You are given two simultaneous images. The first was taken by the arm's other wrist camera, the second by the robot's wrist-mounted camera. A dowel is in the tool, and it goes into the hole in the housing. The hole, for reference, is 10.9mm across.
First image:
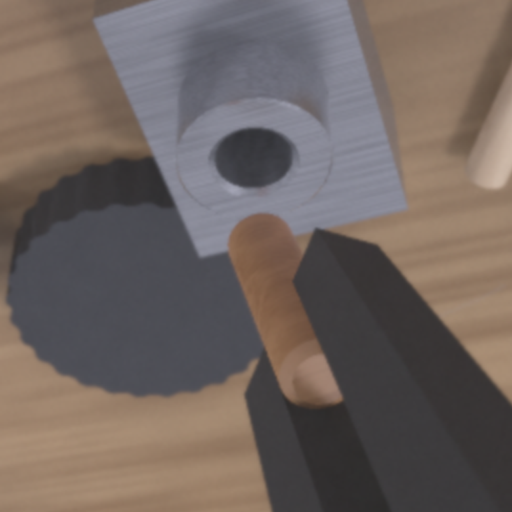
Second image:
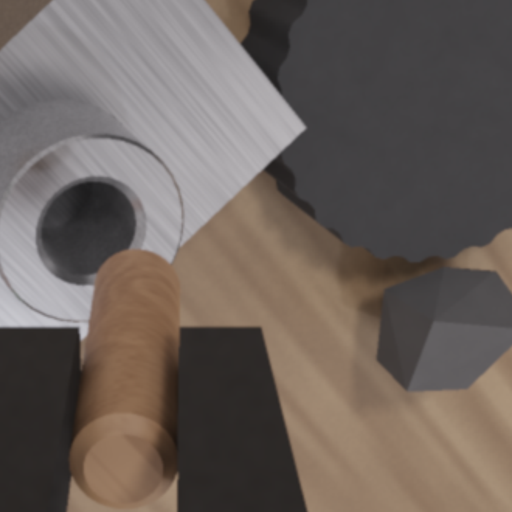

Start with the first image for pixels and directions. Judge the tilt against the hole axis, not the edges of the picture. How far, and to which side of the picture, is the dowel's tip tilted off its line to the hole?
9.4° to the left
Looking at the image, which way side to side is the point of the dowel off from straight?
Left
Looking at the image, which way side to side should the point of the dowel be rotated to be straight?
Right
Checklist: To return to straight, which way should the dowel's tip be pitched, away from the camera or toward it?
The tip should be pitched 18.9° toward the camera.
